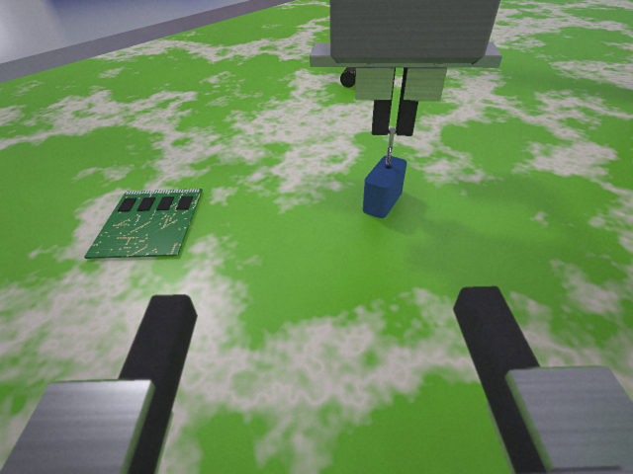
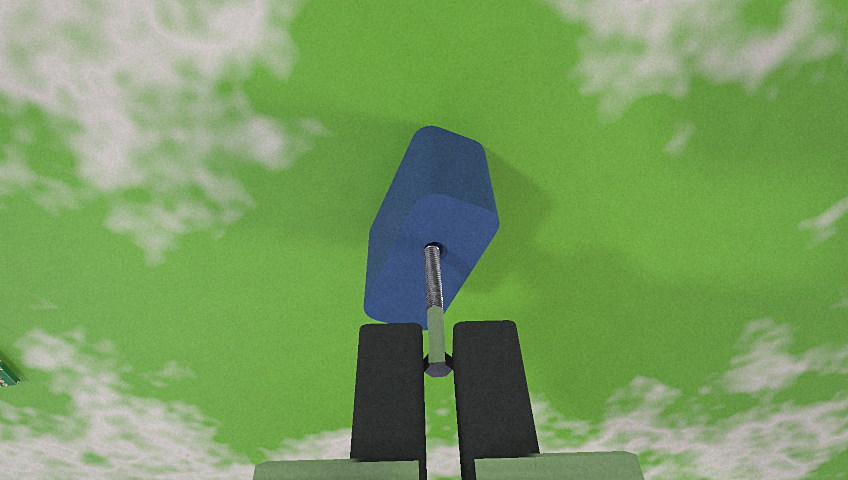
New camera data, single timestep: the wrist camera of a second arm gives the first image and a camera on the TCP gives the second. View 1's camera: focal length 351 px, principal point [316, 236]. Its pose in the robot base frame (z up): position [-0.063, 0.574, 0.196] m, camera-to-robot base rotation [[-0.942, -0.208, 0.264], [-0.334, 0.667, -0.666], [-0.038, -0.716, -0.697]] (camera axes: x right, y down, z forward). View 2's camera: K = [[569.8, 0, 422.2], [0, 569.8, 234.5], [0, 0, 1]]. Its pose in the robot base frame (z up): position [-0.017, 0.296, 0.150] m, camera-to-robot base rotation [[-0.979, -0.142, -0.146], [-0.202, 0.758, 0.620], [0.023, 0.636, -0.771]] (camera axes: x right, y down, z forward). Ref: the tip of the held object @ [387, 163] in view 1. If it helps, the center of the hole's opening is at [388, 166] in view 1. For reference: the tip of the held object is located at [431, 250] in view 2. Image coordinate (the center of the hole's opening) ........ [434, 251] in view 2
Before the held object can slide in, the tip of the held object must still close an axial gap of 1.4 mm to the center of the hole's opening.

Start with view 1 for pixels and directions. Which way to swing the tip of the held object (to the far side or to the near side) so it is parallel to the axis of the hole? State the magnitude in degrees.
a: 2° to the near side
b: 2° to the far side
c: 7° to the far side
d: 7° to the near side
d
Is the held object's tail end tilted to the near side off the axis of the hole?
Yes
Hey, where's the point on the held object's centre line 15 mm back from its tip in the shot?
[390, 145]
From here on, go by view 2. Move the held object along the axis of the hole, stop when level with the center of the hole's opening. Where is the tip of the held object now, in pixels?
[431, 245]
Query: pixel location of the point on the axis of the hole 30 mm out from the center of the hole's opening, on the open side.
[441, 375]
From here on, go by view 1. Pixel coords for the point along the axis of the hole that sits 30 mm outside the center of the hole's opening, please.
[393, 124]
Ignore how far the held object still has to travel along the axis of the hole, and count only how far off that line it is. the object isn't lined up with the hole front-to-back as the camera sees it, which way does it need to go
forward, toward the camera
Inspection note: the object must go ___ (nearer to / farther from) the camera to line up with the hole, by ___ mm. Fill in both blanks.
Nearer to, 1.6 mm
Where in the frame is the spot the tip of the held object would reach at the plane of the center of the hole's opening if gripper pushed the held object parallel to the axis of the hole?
[387, 165]
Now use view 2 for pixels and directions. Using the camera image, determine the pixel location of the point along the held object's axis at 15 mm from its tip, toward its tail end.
[435, 313]
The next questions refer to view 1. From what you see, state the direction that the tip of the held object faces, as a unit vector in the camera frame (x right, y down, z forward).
[0.05, 0.62, 0.78]
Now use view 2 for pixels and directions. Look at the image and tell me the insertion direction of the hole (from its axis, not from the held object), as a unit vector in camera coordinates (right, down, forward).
[-0.02, -0.64, 0.77]
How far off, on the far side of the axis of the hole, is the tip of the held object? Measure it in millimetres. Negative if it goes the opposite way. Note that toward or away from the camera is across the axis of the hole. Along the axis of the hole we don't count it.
-1.7
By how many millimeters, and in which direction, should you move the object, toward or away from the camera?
1.7 mm away from the camera
